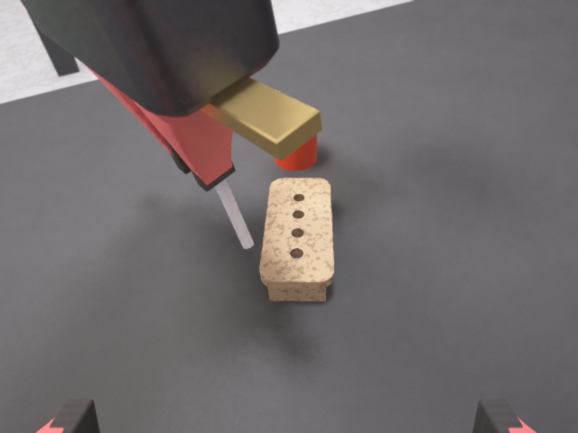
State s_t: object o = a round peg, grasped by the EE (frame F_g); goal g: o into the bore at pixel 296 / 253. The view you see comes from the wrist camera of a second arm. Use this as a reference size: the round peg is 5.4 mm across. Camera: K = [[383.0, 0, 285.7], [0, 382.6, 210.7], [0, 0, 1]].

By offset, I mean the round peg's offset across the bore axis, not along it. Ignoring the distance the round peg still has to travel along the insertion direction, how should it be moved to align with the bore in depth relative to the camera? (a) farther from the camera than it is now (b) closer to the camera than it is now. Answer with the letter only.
b
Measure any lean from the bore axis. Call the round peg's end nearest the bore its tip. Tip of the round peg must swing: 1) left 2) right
1
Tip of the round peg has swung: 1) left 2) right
2
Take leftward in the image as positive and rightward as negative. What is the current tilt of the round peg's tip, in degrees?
-13.5°
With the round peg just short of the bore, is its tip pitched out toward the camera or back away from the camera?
Out toward the camera
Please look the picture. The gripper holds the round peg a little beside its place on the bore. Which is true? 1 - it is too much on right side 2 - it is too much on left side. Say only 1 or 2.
2
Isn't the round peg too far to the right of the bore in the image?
No
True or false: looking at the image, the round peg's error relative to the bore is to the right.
False
